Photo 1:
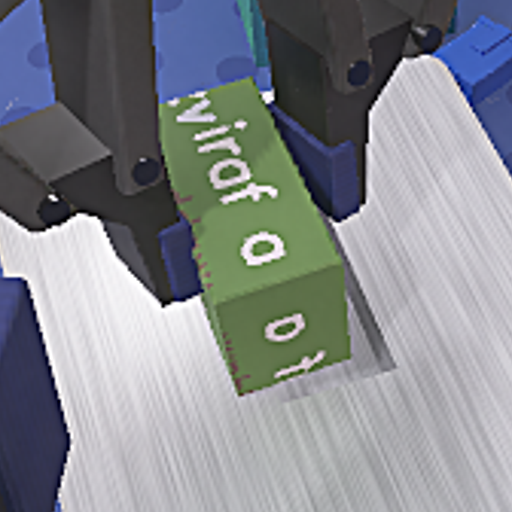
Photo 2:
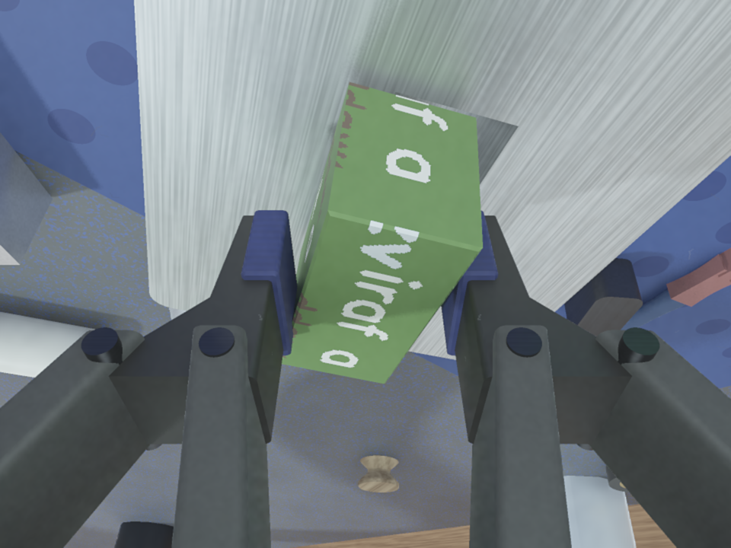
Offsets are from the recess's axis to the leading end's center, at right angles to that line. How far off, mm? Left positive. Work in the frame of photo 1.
8 mm
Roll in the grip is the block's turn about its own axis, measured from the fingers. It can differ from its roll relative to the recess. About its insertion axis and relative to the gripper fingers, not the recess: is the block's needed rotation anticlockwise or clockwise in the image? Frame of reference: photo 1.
anticlockwise
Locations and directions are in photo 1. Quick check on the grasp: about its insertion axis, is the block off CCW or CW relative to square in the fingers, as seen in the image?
CW
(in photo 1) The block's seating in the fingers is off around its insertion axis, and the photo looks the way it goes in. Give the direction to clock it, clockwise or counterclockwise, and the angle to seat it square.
counterclockwise, 15.0°
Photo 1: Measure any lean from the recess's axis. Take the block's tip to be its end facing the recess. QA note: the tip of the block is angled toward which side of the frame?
Right
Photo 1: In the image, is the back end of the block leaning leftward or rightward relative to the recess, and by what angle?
Leftward, 2.2°
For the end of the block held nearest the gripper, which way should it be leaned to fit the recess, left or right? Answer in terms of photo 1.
right
